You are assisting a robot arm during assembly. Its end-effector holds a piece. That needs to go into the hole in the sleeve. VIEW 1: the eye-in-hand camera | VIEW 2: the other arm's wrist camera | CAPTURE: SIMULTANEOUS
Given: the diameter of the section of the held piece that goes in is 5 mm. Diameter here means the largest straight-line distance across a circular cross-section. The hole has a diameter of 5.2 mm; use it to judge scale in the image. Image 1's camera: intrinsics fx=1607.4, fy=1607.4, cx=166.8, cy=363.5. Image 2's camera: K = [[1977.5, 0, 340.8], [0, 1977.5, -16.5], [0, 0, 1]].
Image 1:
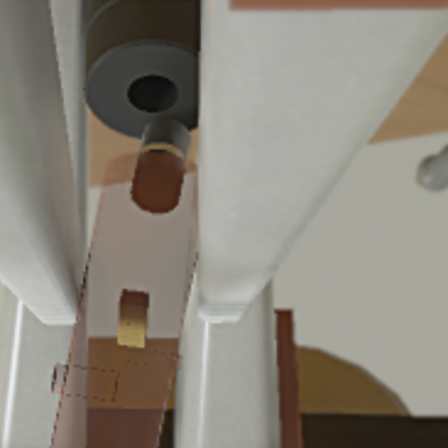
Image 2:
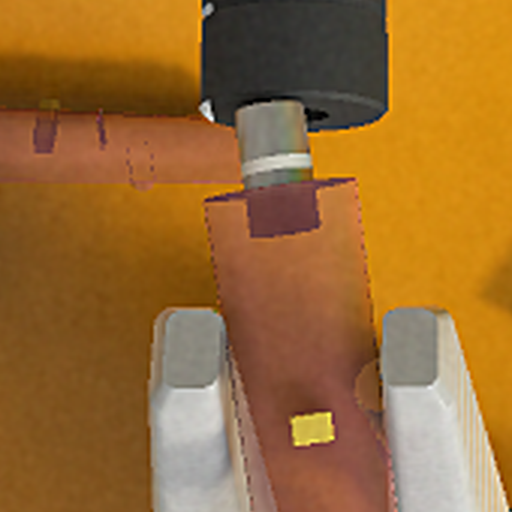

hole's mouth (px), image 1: (152, 94)
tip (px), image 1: (167, 135)
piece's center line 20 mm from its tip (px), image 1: (138, 277)
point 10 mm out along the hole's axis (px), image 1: (152, 166)
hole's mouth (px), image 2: (293, 115)
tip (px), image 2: (268, 107)
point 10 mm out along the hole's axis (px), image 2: (293, 250)
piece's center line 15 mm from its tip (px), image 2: (297, 318)
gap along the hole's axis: 1 mm
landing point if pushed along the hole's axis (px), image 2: (268, 100)
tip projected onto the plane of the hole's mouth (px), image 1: (167, 132)
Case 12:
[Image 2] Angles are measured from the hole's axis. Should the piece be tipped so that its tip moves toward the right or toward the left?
Its tip should move toward the right.
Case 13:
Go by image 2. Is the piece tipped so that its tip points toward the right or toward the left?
Its tip points toward the left.
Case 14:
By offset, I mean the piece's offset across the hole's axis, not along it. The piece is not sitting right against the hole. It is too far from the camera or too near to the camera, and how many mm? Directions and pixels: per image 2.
Too near to the camera, by 5 mm.
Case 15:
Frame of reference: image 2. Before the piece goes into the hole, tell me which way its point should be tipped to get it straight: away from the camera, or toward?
Away
